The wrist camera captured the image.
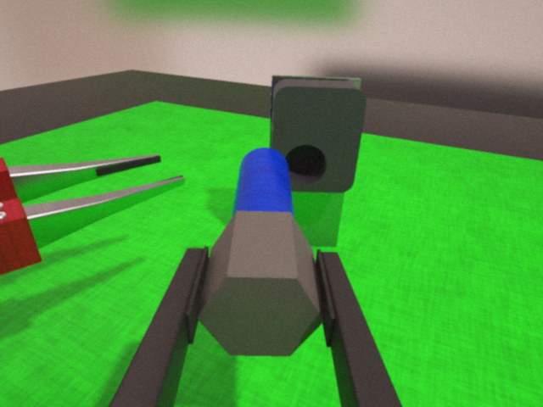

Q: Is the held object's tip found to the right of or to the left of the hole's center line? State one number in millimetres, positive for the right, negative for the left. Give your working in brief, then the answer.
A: Tip at [264, 170], hole at [305, 165]
Gap along the axis ≈ 45.0 mm
Pushed straight in, it lands at [264, 145]
Its miss has a component of 37.6 px to the left
Scale that way ≈ 1.41 px/mm
Offset = 37.6 / 1.41 = 26.7 mm
So: -26.7
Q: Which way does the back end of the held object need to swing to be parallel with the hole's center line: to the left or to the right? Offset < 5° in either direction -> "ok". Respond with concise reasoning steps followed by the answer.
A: Tip at [264, 170]
50 mm back along its center line: [263, 214]
If it were straight, that would be at [262, 212]
The difference has a component of 0.0 px to the right
At about 2.15 px/mm, that's 0.0 / 2.15 = 0.0 mm
Its back end leans asin(0.0 / 50) = 0° that way
So: ok
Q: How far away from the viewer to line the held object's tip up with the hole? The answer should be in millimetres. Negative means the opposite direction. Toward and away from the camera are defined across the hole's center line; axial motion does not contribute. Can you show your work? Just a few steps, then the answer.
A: Tip at [264, 170], hole at [305, 165]
Gap along the axis ≈ 45.0 mm
Pushed straight in, it lands at [264, 145]
Its miss has a component of 24.9 px toward the viewer
Scale that way ≈ 1.33 px/mm
Offset = 24.9 / 1.33 = 18.7 mm
So: 18.7
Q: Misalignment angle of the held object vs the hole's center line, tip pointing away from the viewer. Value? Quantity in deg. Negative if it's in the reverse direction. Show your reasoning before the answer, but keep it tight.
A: Tip at [264, 170]
50 mm back along its center line: [263, 214]
If it were straight, that would be at [262, 212]
The difference has a component of 2.1 px away from the viewer
At about 1.87 px/mm, that's 2.1 / 1.87 = 1.1 mm
Its back end leans asin(1.1 / 50) = 1° that way, so its tip points toward the viewer
So: -1
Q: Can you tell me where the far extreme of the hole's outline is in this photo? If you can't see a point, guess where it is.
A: [306, 184]
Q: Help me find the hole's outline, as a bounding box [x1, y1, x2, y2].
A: [283, 144, 326, 184]
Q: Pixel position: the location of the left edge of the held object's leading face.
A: [240, 173]
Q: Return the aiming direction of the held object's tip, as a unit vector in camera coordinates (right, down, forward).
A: [-0.01, -0.49, 0.87]
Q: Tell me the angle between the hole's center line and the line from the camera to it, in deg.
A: 23°
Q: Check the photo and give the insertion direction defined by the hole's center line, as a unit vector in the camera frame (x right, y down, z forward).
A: [-0.01, -0.47, 0.88]
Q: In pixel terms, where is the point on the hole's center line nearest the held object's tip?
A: [311, 193]
